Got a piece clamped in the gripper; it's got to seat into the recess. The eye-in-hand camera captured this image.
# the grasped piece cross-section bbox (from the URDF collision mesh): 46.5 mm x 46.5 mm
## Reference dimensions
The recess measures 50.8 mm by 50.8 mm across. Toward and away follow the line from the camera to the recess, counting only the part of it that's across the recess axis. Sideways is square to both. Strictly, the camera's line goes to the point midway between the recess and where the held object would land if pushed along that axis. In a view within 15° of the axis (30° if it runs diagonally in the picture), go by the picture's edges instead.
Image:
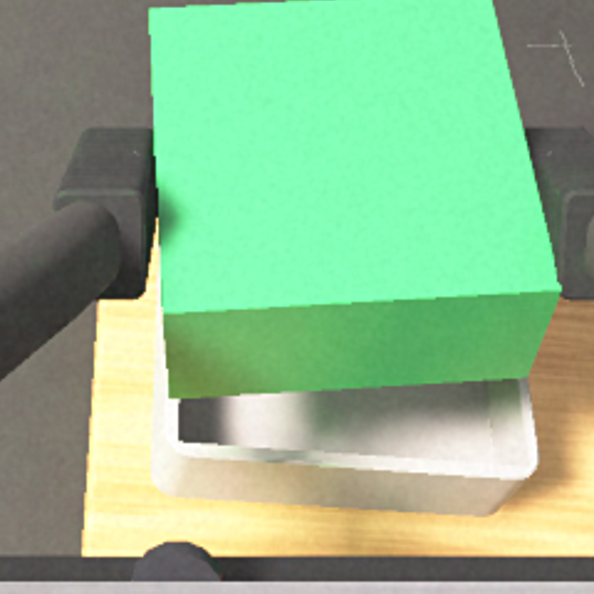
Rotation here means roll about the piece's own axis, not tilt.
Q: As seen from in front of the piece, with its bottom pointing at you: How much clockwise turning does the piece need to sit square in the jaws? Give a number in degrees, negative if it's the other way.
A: -4

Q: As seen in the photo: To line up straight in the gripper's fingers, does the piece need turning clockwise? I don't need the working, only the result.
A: yes

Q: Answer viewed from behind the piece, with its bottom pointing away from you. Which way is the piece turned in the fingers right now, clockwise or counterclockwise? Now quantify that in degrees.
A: counterclockwise, 4 deg
